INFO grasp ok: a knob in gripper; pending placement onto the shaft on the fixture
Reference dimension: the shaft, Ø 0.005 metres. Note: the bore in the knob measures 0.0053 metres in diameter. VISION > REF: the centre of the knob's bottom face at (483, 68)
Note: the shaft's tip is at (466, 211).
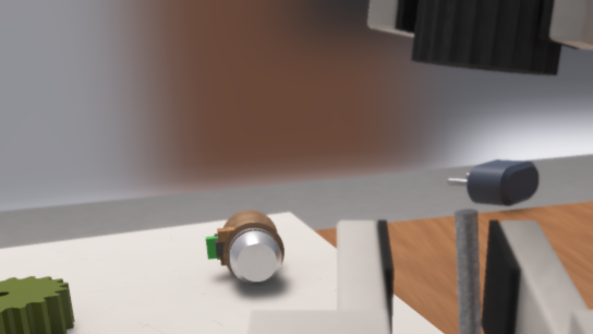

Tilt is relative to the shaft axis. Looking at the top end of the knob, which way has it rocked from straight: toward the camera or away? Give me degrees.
Away from the camera, 4.9°
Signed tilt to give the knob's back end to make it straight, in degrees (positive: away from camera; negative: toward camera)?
-4.9°
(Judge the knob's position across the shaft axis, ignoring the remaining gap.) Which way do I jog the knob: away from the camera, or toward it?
toward
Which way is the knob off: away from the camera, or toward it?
away
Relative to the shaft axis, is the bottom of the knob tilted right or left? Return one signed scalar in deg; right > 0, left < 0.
-9.5
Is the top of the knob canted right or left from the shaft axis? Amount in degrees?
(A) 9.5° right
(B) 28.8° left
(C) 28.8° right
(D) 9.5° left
A
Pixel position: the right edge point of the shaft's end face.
(477, 210)
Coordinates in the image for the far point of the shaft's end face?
(466, 209)
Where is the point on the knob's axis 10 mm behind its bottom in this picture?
(489, 19)
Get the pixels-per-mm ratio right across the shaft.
4.6
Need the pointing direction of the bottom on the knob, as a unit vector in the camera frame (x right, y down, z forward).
[-0.10, 0.97, 0.23]
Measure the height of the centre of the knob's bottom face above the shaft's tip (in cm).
3.0 cm
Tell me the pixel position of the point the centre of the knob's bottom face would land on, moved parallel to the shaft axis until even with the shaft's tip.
(486, 203)
